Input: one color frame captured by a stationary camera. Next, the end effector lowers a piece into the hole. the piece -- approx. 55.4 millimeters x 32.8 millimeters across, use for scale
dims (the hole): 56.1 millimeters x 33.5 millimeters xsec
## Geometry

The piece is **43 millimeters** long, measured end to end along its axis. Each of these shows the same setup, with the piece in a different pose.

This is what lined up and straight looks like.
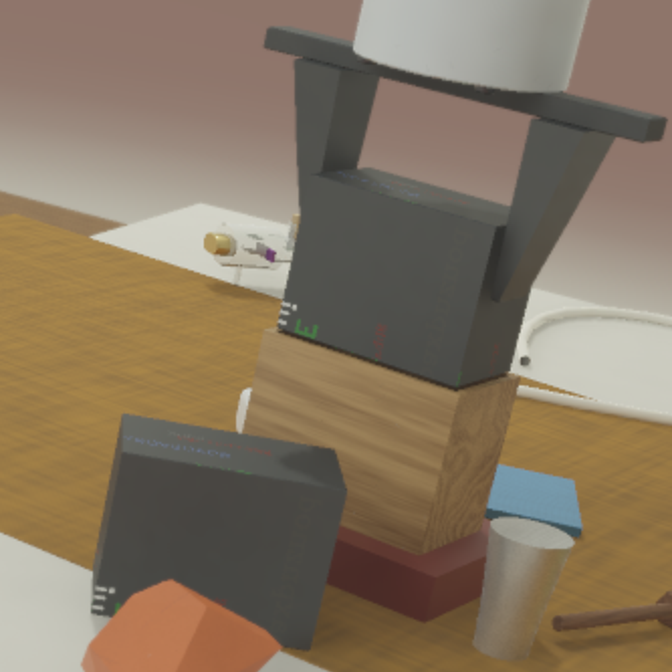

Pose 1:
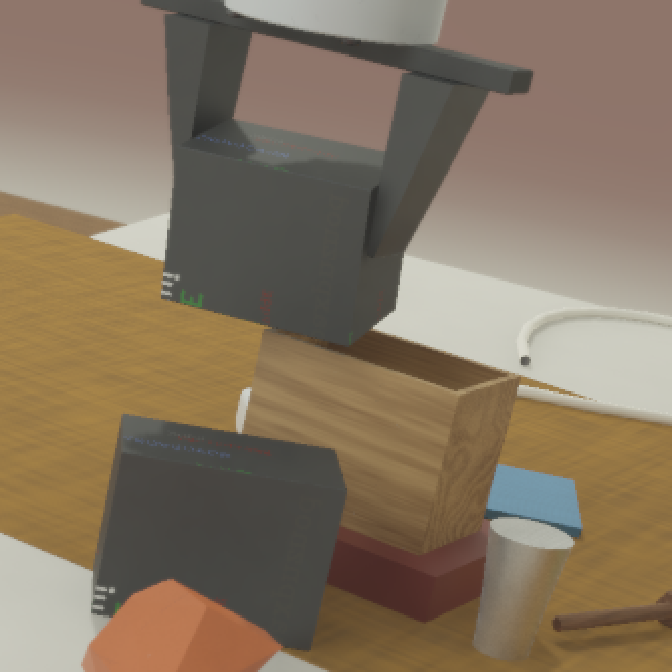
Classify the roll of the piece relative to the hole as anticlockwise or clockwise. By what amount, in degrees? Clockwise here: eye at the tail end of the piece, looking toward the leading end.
Anticlockwise, 8°

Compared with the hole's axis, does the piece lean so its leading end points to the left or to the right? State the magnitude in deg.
Right, 4°

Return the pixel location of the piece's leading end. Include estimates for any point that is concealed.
(278, 304)

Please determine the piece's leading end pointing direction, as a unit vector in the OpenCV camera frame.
[-0.05, 0.88, 0.48]

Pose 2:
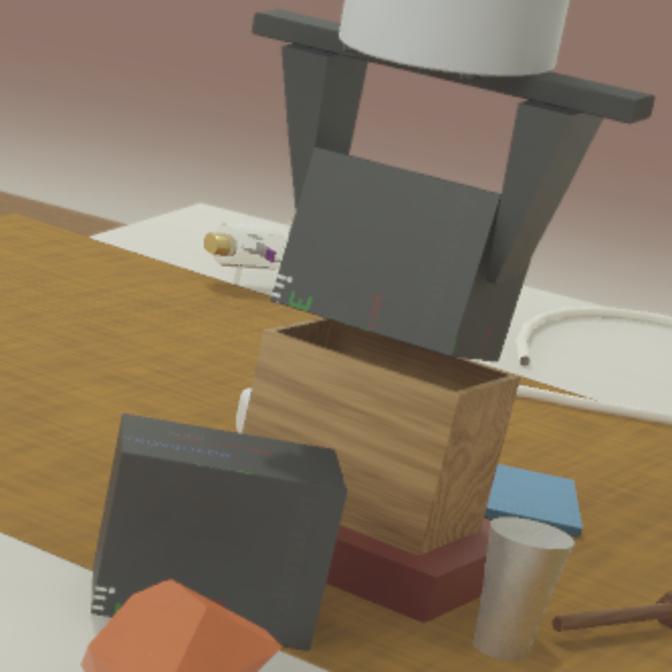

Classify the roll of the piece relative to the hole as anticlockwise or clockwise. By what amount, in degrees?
0°

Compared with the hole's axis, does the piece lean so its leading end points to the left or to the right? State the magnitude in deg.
Left, 4°

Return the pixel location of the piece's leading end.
(383, 331)

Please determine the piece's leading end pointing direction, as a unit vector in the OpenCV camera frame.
[-0.25, 0.94, 0.21]

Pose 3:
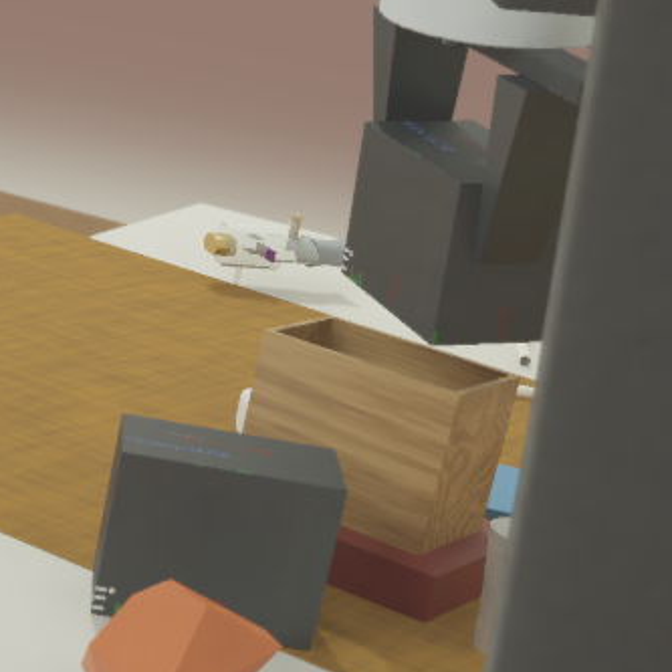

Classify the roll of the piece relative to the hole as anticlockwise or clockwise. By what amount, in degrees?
Clockwise, 35°

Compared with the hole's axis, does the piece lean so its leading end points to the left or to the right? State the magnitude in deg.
Right, 3°

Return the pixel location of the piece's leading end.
(439, 306)

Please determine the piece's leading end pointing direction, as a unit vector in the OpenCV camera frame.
[-0.07, 0.89, 0.46]

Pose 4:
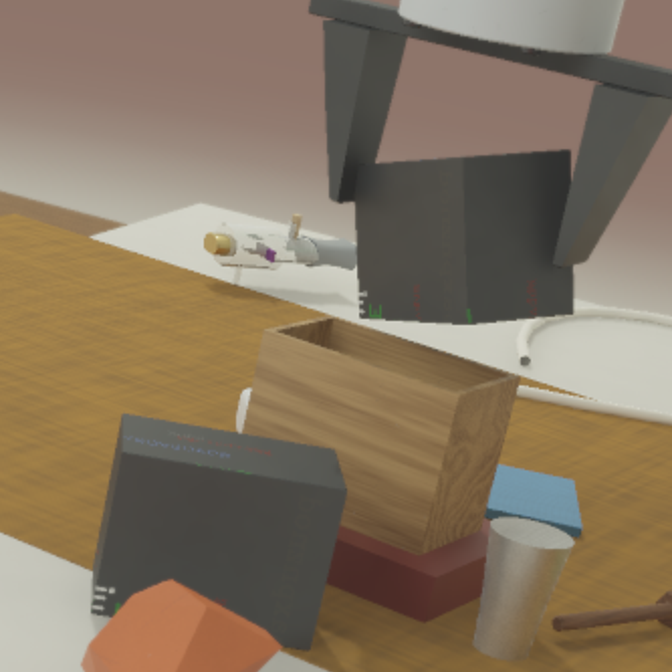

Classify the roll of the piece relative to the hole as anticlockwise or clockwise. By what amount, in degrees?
Clockwise, 32°

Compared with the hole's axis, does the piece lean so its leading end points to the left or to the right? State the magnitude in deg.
Right, 15°

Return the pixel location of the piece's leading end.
(463, 316)

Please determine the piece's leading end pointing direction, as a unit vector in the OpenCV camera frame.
[0.07, 0.98, 0.17]

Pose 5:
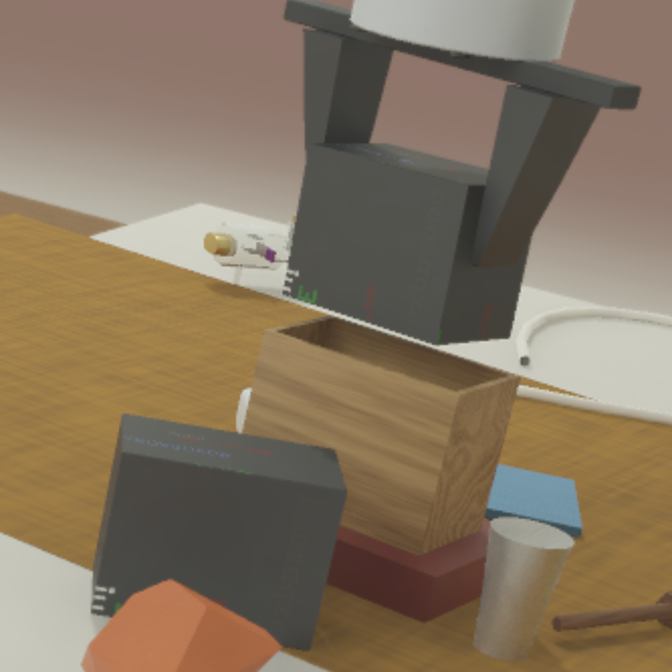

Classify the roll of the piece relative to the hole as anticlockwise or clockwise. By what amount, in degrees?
Clockwise, 11°

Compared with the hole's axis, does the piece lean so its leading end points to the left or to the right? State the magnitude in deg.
Right, 2°

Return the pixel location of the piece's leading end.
(394, 316)

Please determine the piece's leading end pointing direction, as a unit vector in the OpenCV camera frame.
[-0.12, 0.93, 0.34]

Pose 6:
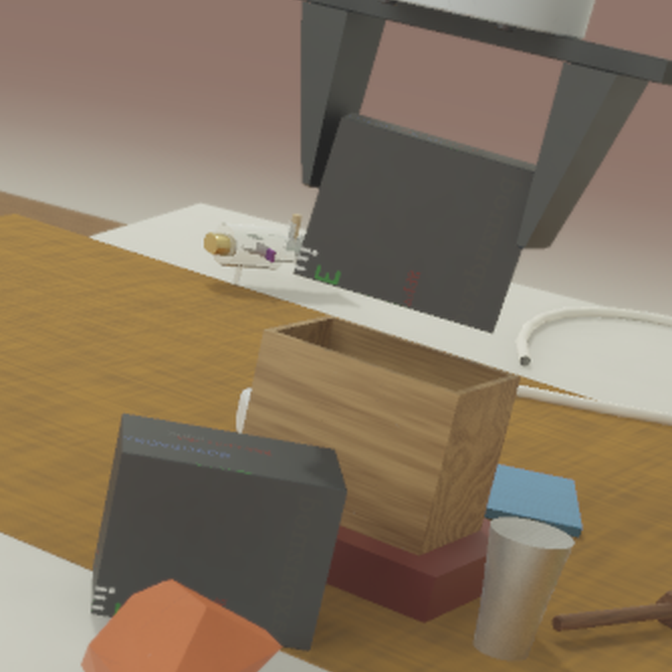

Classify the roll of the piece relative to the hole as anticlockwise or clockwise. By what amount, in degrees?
Anticlockwise, 23°

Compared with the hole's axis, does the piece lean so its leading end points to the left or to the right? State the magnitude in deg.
Left, 5°

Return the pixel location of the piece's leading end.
(395, 296)

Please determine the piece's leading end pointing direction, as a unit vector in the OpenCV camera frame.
[-0.25, 0.92, 0.30]

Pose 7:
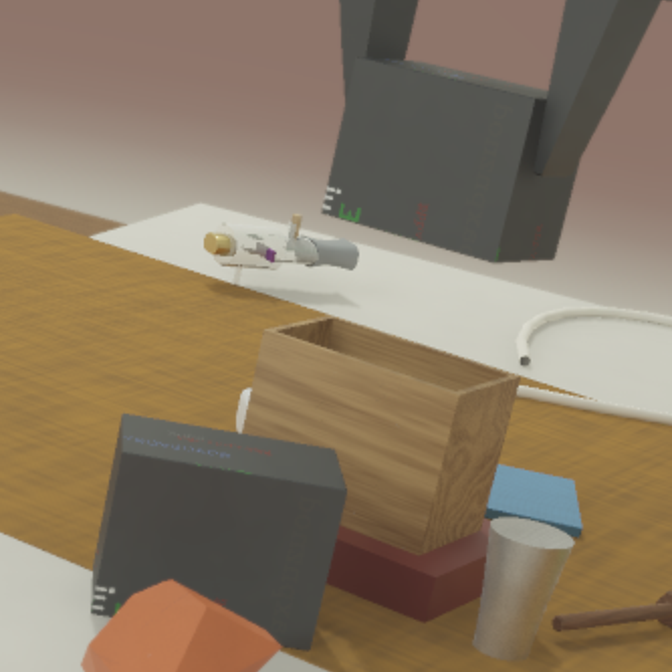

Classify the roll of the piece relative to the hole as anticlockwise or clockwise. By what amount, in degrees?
Clockwise, 5°

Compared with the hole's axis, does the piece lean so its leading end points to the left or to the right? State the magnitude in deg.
0°

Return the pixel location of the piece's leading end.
(436, 236)

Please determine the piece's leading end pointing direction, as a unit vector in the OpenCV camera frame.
[-0.16, 0.93, 0.32]
